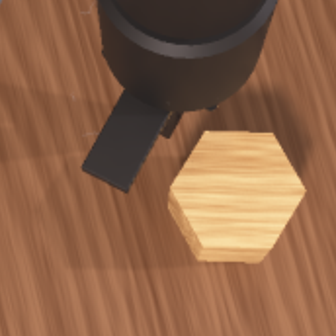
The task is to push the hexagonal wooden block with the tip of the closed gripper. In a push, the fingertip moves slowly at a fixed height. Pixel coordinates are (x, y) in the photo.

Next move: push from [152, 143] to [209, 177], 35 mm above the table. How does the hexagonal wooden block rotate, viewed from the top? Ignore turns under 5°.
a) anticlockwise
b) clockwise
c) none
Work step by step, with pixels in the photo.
In the photo, it goes mostly right.
The center of mass is at [233, 199]. Projected to the push's height, it's at [236, 192].
The push's line passes through the center of mass.
Pushing right, through the center of mass, slides it with almost no turn.
Answer: c
